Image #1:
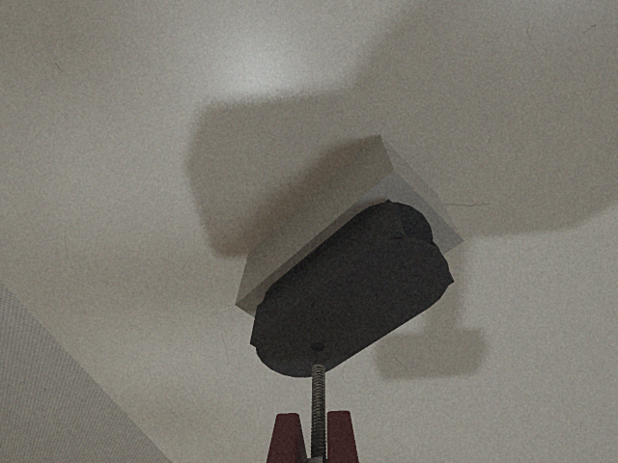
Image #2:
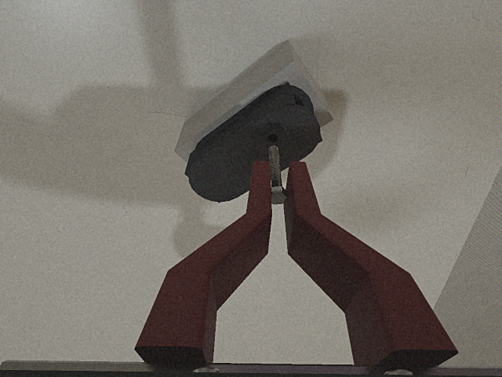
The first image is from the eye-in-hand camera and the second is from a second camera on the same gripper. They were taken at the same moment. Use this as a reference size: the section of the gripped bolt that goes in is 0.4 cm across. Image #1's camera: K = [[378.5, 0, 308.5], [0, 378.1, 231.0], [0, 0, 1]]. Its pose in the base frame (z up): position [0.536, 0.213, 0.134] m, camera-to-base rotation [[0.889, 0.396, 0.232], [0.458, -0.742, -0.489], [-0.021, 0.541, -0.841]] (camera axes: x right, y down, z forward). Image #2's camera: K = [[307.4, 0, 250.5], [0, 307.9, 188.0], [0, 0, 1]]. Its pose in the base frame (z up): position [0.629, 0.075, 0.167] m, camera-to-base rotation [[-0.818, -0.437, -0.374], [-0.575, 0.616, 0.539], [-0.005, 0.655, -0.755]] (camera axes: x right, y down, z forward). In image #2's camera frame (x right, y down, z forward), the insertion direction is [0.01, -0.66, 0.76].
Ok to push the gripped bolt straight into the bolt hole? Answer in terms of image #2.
Yes. It's lined up and straight, so guide it straight in.
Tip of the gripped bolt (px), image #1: (318, 367)
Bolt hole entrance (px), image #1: (318, 346)
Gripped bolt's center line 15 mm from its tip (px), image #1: (318, 415)
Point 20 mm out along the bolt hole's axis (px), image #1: (318, 405)
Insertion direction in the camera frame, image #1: [0.02, -0.54, 0.84]
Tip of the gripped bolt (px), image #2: (273, 149)
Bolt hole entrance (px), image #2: (272, 138)
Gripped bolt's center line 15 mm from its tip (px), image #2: (275, 171)
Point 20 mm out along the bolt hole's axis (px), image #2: (275, 166)
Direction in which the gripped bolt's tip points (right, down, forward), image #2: [0.00, -0.65, 0.76]
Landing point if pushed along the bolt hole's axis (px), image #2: (272, 138)
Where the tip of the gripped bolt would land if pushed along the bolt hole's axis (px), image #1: (318, 346)
